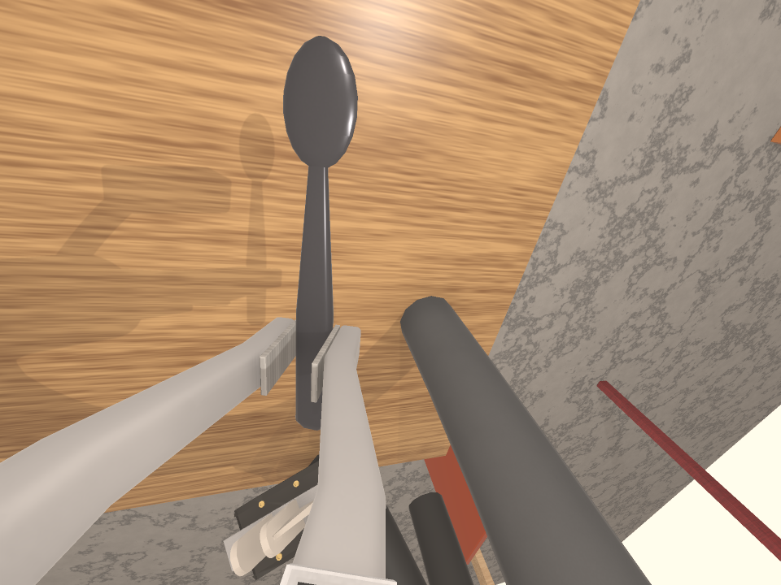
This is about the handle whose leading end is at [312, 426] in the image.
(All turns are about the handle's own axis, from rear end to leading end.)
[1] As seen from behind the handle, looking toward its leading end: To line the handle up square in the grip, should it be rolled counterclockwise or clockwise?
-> Counterclockwise
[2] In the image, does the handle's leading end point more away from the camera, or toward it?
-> Away
